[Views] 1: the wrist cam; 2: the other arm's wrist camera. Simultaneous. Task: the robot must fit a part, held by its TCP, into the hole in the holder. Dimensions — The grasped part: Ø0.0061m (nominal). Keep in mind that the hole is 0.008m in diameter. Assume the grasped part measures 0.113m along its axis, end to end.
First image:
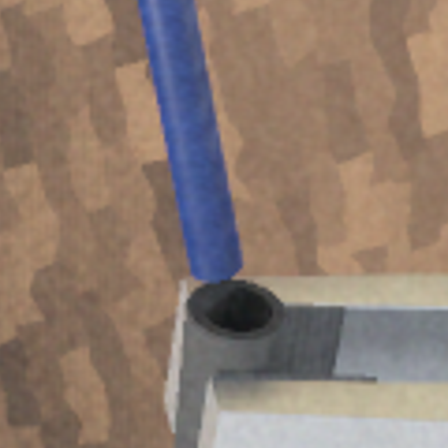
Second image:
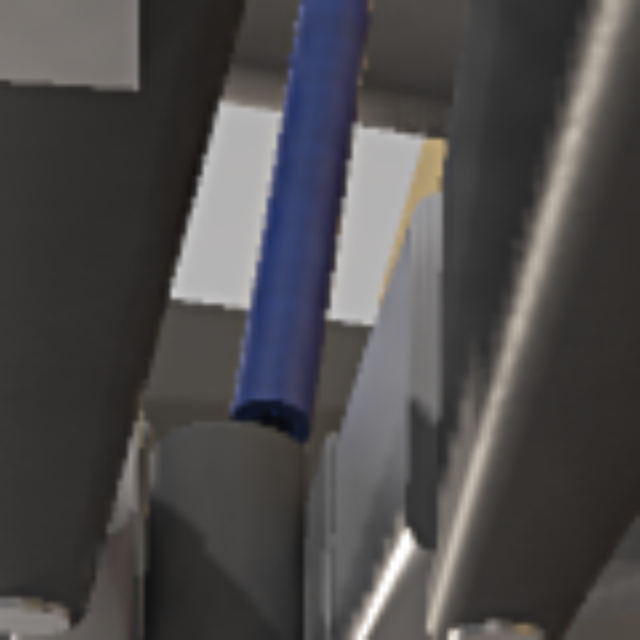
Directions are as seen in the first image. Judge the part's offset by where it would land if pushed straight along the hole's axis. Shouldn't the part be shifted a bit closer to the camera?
Yes
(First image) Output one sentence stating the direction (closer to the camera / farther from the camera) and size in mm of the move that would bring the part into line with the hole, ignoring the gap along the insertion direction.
Move it 3 mm closer to the camera.
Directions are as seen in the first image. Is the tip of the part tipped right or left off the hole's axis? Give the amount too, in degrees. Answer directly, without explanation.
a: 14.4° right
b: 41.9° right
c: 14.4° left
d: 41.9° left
a
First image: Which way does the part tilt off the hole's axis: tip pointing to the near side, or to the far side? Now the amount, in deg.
Near side, 3.2°
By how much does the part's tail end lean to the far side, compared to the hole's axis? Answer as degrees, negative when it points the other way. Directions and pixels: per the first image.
3.2
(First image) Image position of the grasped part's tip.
(216, 266)
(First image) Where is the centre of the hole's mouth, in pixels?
(236, 308)
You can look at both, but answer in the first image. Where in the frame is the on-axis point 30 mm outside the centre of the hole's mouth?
(259, 62)
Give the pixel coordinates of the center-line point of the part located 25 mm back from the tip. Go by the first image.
(177, 59)
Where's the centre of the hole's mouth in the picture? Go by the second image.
(229, 453)
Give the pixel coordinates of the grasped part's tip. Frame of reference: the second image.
(271, 425)
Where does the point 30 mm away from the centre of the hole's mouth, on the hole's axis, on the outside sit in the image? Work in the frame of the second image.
(242, 85)
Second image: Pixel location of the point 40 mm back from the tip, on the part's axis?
(330, 44)
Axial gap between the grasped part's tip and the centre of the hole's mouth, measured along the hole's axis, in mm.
3 mm
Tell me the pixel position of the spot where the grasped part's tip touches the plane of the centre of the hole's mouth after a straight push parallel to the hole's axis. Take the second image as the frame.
(270, 466)
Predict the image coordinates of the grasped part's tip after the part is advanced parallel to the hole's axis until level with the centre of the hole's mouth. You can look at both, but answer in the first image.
(214, 291)
